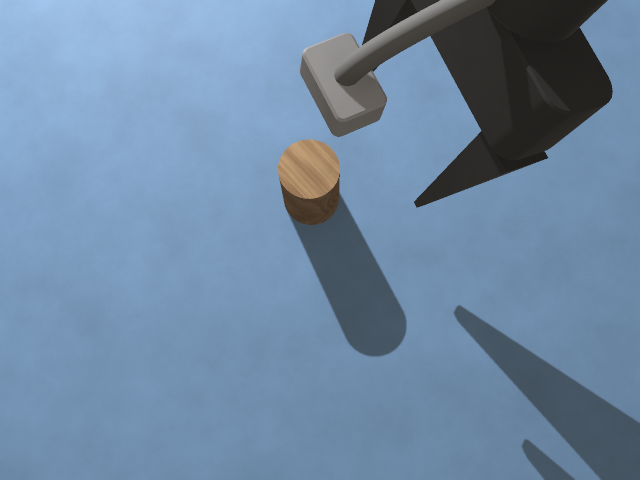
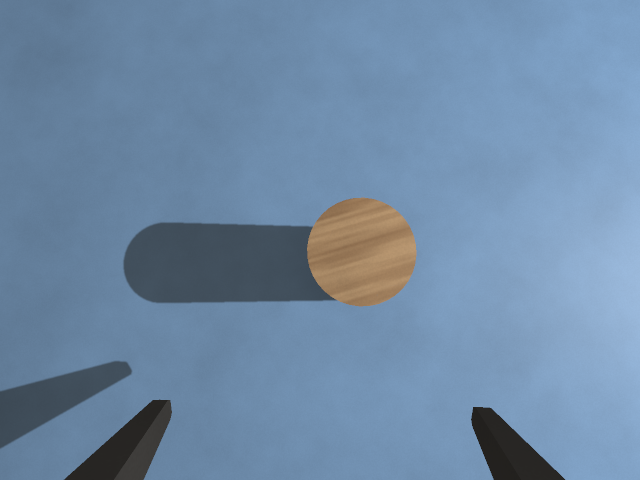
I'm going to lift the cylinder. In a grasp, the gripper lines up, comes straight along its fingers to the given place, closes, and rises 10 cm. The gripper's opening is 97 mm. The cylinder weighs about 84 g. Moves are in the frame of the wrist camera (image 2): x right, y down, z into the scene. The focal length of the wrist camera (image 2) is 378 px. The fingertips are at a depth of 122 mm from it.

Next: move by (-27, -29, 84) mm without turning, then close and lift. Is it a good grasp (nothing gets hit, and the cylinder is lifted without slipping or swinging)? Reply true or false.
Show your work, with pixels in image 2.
Open fingertips: (182, 284) and (360, 288)
Their height above the table: 36 mm
Way in: a finger hits the cylinder at (365, 303).
Answer: false

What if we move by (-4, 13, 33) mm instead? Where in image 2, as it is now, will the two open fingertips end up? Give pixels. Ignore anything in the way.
(193, 403) and (431, 408)

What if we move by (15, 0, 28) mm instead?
(237, 375) and (481, 380)

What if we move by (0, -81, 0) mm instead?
(171, 156) and (472, 161)

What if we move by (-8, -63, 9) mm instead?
(157, 212) and (437, 217)

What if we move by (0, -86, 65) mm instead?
(222, 175) and (419, 178)

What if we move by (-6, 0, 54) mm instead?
(204, 355) and (413, 359)
